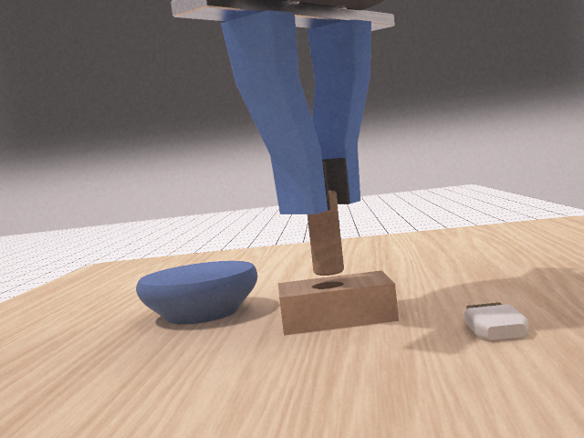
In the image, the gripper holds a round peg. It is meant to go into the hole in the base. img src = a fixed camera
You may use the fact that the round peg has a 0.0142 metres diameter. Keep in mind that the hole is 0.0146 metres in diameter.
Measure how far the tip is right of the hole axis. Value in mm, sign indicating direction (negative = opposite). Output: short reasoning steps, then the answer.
Tip at (328, 272), hole at (327, 285)
Gap along the axis ≈ 4.9 mm
Pushed straight in, it lands at (330, 282)
Its miss has a component of 2.6 px right
Scale that way ≈ 2.2 px/mm
Offset = 2.6 / 2.2 = 1.2 mm
Answer: +1.2

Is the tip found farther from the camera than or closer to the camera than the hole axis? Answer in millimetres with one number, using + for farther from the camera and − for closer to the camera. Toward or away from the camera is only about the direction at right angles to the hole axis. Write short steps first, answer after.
Tip at (328, 272), hole at (327, 285)
Gap along the axis ≈ 4.9 mm
Pushed straight in, it lands at (330, 282)
Its miss has a component of 2.4 px farther from the camera
Scale that way ≈ 0.46 px/mm
Offset = 2.4 / 0.46 = 5.2 mm
Answer: +5.2

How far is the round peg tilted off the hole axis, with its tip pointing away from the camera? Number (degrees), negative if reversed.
+2

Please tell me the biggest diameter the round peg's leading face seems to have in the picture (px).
27

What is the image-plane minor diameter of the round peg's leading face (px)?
6

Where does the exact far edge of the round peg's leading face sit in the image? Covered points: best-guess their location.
(328, 269)

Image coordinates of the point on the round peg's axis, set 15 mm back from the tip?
(325, 240)

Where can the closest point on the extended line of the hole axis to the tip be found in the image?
(326, 274)

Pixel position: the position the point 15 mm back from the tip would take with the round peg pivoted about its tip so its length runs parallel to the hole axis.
(325, 239)
